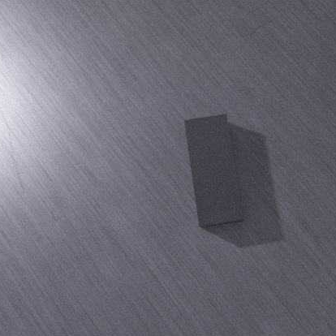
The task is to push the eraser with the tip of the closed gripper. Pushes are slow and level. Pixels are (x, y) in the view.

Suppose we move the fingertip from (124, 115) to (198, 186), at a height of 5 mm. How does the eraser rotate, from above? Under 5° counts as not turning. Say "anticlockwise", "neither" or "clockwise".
anticlockwise
